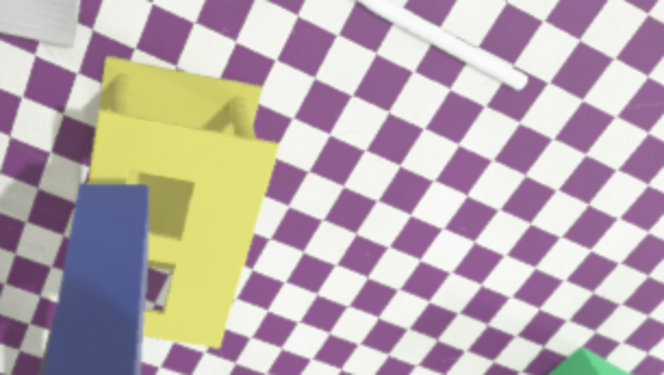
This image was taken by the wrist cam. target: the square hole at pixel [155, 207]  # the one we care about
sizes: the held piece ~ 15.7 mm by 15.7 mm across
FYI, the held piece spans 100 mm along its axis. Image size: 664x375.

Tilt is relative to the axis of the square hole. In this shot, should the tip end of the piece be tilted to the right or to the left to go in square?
It should be tilted to the left.

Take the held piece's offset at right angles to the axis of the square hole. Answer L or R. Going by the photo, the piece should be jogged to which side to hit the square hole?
R

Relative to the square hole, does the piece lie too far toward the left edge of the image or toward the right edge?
It lies too far toward the left edge.

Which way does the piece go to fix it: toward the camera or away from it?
Away from the camera, 4 mm.

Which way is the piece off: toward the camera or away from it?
Toward the camera, 4 mm.

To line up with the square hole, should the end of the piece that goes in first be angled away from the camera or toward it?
away

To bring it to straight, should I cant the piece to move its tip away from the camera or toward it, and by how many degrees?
Tip away from the camera, 5°

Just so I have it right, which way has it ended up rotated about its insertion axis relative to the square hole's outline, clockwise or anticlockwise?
Anticlockwise
